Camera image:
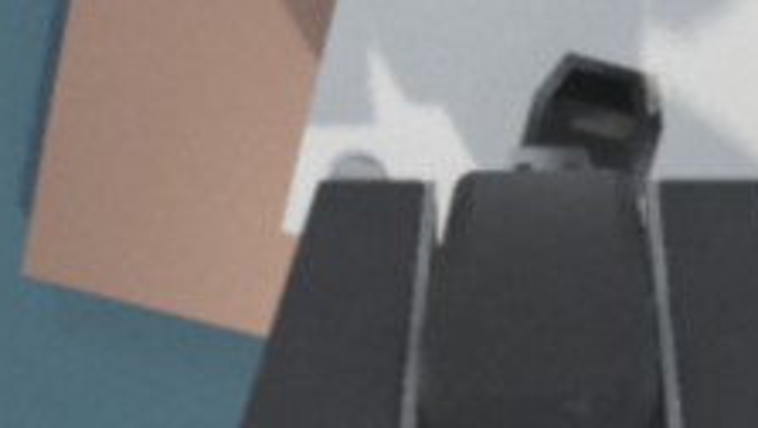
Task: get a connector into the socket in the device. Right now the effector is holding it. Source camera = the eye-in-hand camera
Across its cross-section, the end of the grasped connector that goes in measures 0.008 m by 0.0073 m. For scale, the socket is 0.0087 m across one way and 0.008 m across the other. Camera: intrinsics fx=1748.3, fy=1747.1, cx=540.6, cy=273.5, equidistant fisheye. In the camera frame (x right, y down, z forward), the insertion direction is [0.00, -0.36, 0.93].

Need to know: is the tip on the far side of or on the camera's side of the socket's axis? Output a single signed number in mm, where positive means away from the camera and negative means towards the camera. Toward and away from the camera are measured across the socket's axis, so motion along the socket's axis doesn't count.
3.6
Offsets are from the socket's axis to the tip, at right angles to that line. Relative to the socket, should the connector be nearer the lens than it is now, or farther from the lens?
Nearer
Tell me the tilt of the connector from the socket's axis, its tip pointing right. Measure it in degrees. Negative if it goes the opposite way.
1
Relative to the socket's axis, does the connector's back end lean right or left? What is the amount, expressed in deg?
1 degree left
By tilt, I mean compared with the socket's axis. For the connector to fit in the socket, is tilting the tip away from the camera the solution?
No
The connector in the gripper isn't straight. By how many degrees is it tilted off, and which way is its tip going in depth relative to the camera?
2°, tip away from the camera
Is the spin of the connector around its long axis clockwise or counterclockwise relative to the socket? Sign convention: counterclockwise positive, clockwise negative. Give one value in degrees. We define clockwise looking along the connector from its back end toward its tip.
15
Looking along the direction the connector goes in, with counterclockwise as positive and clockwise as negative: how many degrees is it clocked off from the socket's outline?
15°
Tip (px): (548, 191)
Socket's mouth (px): (595, 122)
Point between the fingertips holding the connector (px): (541, 286)
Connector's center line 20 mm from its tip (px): (543, 275)
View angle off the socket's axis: 16 degrees
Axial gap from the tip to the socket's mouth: 6.2 mm
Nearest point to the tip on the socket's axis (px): (598, 144)
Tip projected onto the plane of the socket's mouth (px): (547, 167)
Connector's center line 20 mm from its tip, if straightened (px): (549, 286)
